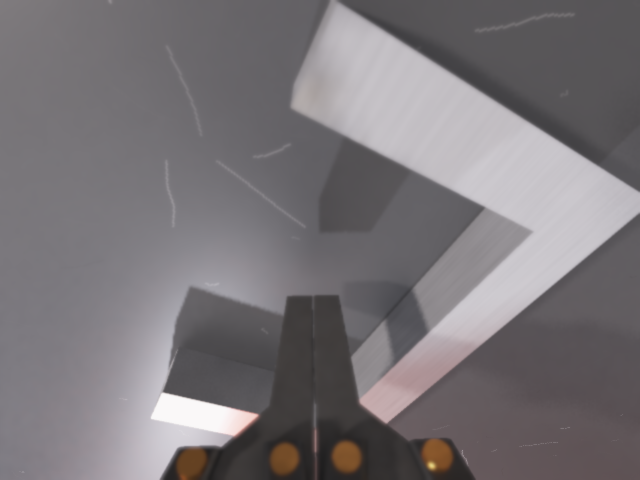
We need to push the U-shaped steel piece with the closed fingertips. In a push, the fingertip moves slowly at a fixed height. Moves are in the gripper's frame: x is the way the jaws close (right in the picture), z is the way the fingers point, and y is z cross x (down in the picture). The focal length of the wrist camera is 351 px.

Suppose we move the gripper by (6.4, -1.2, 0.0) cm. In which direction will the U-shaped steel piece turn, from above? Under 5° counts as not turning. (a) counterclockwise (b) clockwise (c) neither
b

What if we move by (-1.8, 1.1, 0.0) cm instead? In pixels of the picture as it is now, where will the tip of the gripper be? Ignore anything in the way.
(250, 336)
